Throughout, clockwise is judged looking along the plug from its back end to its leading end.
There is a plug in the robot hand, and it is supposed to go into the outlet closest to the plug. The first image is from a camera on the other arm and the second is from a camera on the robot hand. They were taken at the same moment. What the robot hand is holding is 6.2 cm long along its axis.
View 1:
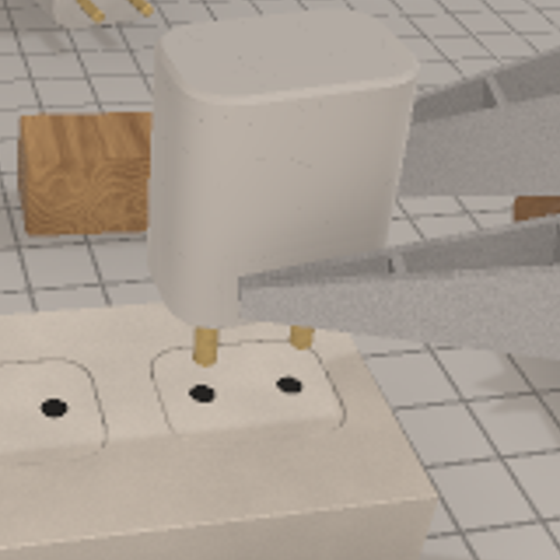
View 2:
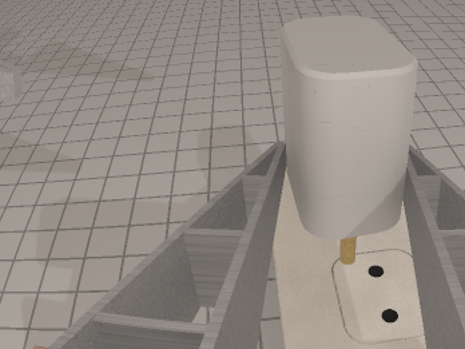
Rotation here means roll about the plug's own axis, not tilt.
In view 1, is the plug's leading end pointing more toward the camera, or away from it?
Away
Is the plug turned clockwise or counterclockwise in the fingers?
Counterclockwise
